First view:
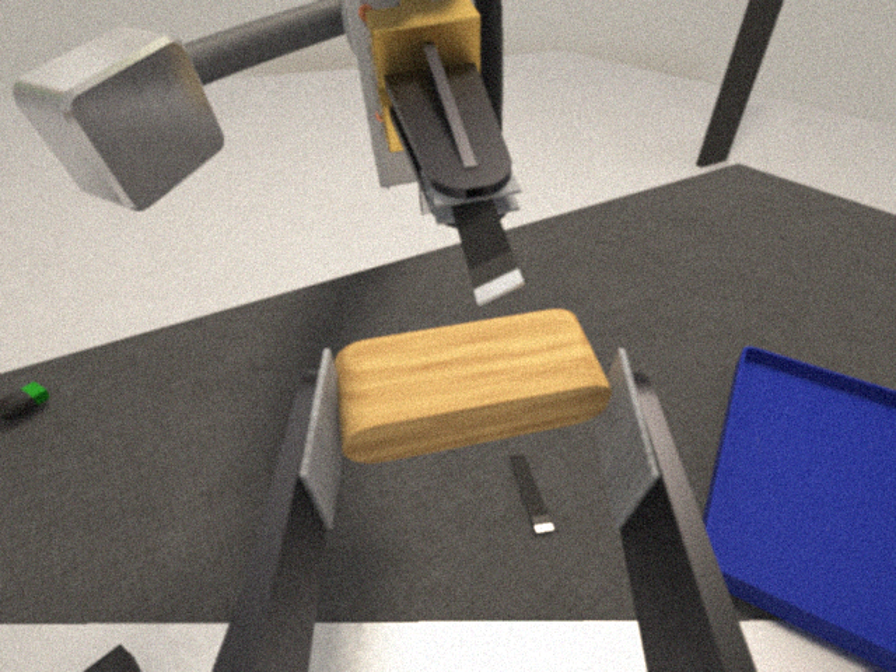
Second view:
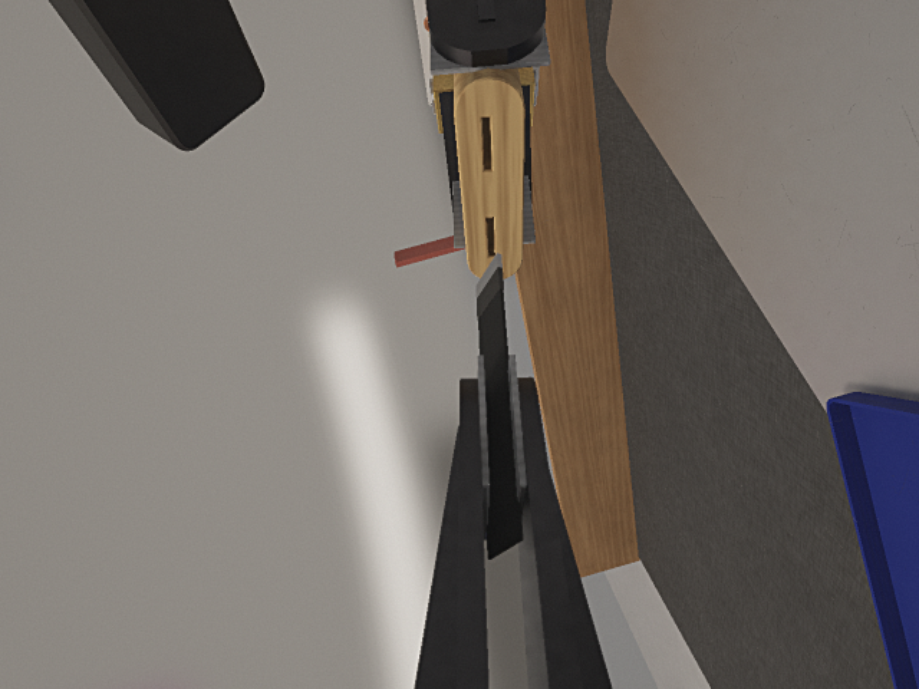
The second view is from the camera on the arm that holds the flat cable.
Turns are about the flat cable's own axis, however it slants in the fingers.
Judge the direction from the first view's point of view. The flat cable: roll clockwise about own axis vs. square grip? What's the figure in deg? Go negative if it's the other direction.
-24.4
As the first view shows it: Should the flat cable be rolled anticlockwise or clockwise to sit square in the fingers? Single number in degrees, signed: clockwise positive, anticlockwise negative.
+24.4
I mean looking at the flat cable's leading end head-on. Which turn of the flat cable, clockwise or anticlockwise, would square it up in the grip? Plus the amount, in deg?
24.4° clockwise
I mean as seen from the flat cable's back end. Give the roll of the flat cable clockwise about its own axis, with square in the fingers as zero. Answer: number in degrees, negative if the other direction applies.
+24.4
